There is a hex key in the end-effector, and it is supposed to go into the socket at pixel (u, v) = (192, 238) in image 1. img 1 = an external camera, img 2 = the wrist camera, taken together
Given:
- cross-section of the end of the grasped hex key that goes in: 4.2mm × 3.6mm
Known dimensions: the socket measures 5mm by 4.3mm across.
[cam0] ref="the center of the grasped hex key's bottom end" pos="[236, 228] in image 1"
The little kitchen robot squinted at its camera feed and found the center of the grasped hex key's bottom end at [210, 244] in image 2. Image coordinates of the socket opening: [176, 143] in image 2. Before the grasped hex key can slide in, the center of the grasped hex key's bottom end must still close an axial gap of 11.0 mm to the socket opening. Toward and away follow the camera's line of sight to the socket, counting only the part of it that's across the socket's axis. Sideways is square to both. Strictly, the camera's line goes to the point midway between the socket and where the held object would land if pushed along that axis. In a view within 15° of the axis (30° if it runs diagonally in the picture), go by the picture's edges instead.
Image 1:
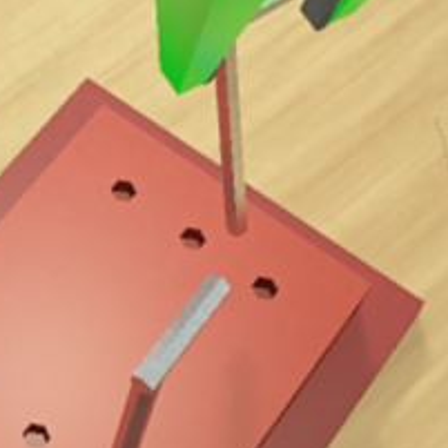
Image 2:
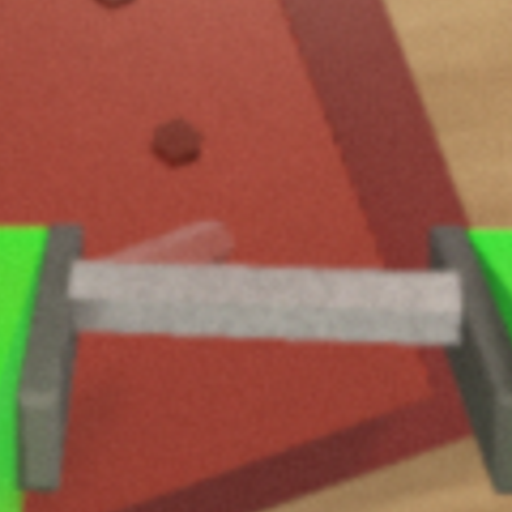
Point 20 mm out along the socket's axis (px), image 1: [210, 184]
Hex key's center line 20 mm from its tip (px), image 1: [231, 157]
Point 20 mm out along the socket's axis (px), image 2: [169, 202]
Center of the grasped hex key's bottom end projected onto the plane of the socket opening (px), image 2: [212, 209]
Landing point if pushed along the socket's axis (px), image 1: [226, 257]
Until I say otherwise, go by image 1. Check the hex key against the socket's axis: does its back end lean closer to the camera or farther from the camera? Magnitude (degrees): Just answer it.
4° farther
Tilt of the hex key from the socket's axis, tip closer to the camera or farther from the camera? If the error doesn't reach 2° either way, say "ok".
Closer
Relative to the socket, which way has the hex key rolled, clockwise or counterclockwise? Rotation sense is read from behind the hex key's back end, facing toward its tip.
Clockwise
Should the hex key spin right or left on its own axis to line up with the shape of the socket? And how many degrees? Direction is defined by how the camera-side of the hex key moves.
22° right
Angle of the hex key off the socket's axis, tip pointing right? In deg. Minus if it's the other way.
+14
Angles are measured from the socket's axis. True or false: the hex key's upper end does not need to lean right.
false
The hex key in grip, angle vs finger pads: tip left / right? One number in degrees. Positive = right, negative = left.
+7
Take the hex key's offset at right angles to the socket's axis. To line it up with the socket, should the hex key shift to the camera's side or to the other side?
the other side
